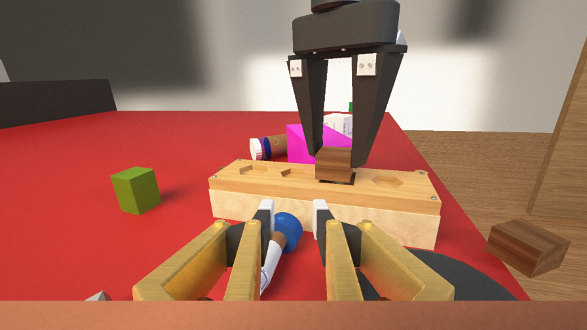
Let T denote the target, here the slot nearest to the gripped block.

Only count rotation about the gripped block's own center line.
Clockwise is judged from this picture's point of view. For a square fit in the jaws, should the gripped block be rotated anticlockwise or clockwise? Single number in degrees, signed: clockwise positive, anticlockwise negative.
27
